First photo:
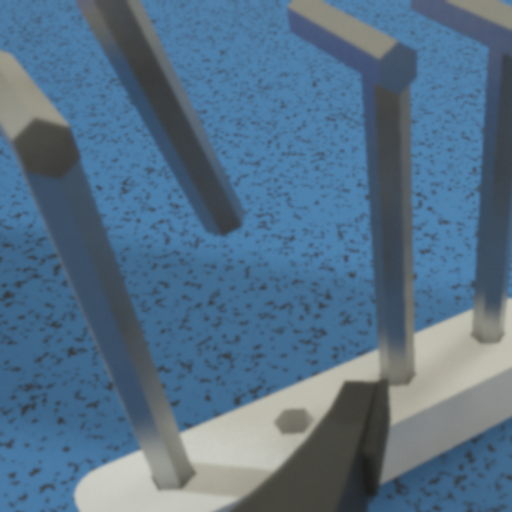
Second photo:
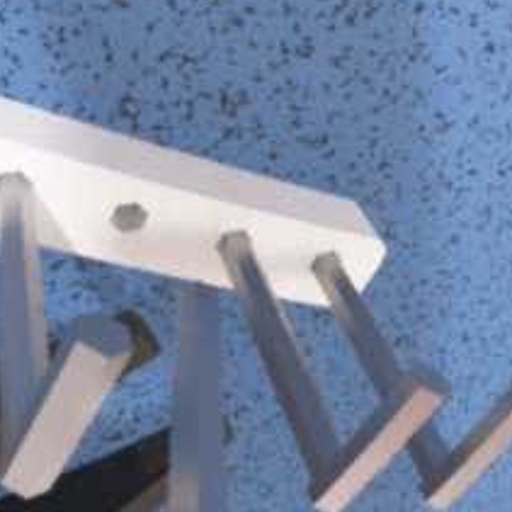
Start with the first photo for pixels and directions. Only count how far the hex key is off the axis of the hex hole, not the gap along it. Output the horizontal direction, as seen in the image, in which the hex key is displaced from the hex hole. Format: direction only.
left
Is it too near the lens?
No
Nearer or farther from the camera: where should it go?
nearer
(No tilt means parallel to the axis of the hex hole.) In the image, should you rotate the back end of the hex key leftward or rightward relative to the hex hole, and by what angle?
Rightward, 13°
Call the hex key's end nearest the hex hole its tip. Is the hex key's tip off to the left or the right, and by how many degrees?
The right, 13°
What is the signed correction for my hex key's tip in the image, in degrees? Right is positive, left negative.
-13°
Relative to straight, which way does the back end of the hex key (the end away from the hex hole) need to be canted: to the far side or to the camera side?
Far side
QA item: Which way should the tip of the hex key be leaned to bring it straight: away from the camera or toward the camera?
The tip should be leaned 5° toward the camera.
